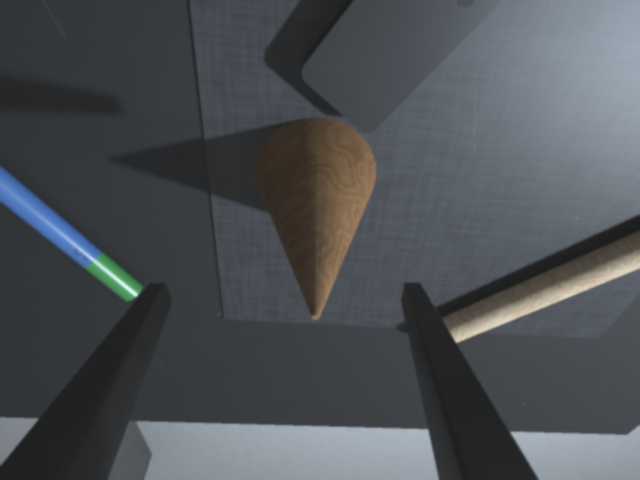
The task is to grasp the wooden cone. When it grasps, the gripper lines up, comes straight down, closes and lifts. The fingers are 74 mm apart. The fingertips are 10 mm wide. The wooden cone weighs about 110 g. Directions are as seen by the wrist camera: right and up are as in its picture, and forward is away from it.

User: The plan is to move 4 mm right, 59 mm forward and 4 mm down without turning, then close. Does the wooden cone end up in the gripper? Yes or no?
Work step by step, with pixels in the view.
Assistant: Open fingertips: [228, 283] and [384, 283]
Their height above the table: 84 mm
Way in: clear.
The fingers overlap it by 15 mm from their tips.
They only catch its edge, so the first finger pushes it aside.
Answer: No

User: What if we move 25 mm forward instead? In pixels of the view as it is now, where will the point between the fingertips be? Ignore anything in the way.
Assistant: [292, 282]

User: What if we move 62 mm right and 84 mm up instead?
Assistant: [482, 25]
